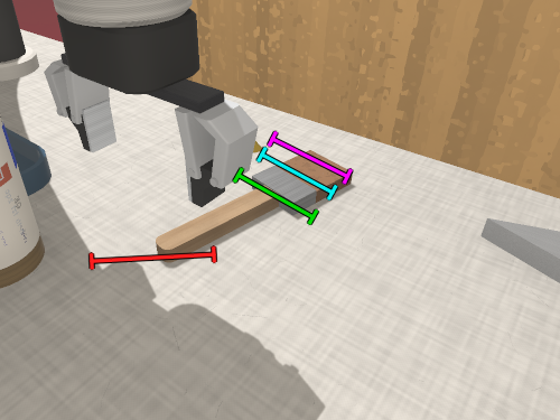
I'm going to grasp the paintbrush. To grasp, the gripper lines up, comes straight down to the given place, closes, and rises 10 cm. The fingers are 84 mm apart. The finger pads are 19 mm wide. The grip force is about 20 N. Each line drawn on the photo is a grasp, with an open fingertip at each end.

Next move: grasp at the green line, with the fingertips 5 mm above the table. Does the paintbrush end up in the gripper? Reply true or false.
true
